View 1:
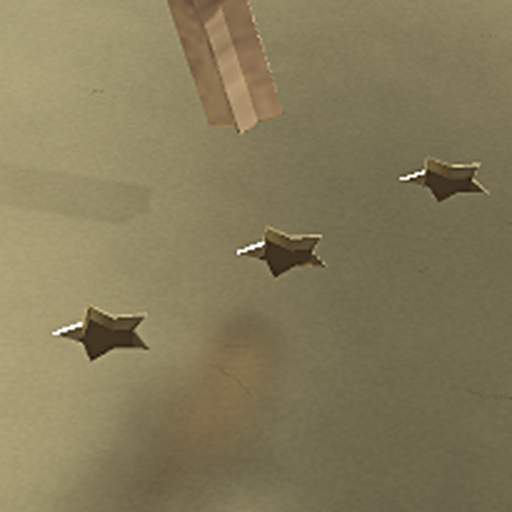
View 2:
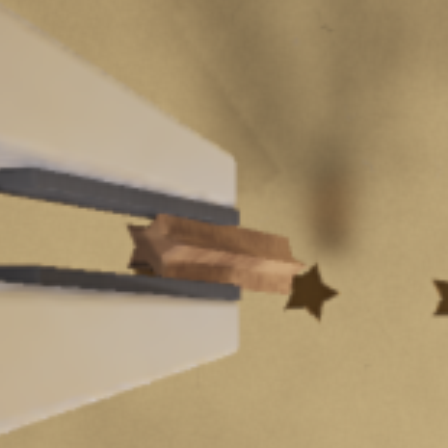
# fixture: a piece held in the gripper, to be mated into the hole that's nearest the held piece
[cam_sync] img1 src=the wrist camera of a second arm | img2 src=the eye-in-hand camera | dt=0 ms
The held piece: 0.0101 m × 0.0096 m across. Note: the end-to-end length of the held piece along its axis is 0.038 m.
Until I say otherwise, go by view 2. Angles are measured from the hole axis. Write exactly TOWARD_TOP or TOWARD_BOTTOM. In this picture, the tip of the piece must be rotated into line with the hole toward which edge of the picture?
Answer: TOWARD_TOP
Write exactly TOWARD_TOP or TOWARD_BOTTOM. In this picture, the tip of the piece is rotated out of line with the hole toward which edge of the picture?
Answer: TOWARD_BOTTOM
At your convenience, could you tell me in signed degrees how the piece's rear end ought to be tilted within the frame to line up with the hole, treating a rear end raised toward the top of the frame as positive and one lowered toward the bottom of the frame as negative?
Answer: -14°
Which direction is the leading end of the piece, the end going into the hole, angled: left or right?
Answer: right
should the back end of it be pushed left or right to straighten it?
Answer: right
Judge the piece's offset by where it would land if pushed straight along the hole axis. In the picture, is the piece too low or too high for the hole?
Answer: It's too high in the picture.
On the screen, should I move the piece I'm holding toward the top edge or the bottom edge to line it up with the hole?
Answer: bottom
